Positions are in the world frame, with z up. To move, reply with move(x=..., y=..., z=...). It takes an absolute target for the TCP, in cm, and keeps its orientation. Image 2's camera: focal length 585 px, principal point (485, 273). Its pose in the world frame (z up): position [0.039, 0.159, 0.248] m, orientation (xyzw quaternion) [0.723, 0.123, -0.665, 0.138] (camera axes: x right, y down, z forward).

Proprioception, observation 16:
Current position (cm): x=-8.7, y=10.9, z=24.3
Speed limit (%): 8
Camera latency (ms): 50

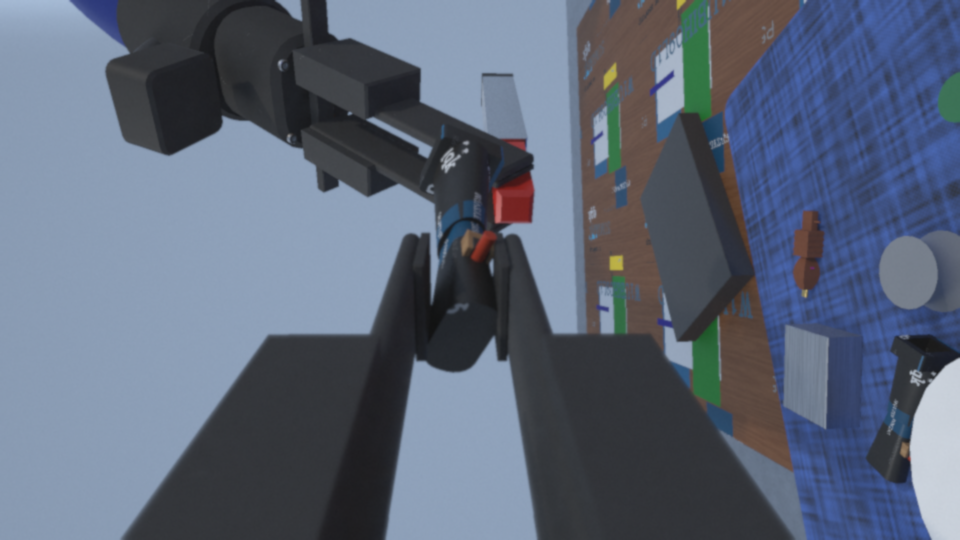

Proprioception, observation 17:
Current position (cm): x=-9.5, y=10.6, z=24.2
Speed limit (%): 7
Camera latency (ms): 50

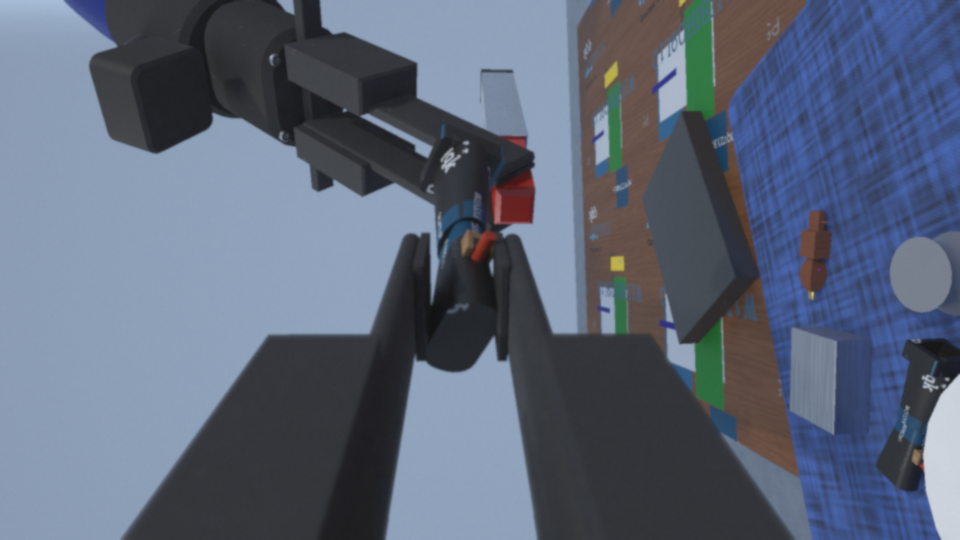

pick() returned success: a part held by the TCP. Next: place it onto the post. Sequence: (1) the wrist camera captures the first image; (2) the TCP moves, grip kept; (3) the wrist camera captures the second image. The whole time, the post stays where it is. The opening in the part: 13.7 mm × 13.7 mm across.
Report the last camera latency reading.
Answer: 50 ms
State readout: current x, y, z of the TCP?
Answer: x=-9.5, y=10.6, z=24.2
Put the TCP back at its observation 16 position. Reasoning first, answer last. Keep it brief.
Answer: Now at x=-9.5, y=10.6, z=24.2
Move by x=0.8, y=0.3, z=0.1
x: -9.5 + 0.8 = -8.7
y: 10.6 + 0.3 = 10.9
z: 24.2 + 0.1 = 24.3
So: move(x=-8.7, y=10.9, z=24.3)
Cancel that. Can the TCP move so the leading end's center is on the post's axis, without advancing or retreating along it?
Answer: move(x=-9.8, y=8.8, z=22.4)
